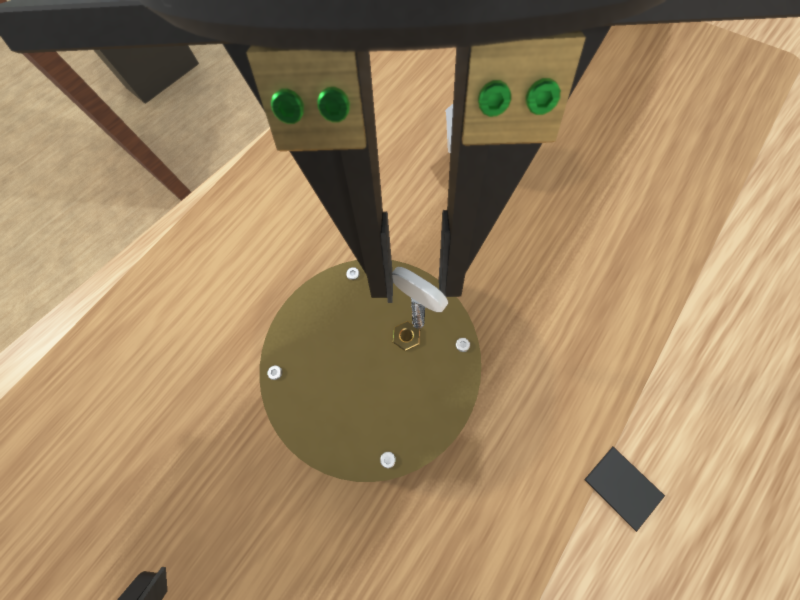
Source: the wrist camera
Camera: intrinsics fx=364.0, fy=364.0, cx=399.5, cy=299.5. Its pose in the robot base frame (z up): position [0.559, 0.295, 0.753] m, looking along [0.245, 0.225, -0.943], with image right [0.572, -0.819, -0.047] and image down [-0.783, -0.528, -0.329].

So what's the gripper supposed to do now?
Move the grasped screw 5.6 mm left. Then push it straight in.

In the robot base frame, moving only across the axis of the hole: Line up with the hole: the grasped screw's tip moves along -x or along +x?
-x

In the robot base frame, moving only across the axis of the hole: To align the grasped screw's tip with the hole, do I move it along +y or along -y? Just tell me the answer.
+y

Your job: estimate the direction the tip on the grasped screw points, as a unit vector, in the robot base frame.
[0.00, 0.00, -1.00]

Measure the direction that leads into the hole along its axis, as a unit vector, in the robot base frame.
[0.00, 0.00, -1.00]

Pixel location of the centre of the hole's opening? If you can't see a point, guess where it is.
[406, 335]

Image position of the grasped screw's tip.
[418, 323]

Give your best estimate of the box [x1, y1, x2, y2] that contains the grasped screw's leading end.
[412, 317, 424, 328]

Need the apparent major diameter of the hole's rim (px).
13 px

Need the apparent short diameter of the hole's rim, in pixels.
12 px

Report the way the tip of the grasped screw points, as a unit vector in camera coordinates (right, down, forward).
[0.05, 0.33, 0.94]

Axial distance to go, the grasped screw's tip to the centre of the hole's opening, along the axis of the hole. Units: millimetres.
Can't tell exactly from nearly end-on: probably 16 to 35 mm. A look from the side would help.

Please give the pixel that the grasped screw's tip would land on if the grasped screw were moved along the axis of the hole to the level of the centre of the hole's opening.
[418, 335]

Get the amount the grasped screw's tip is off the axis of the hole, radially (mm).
5.6 mm
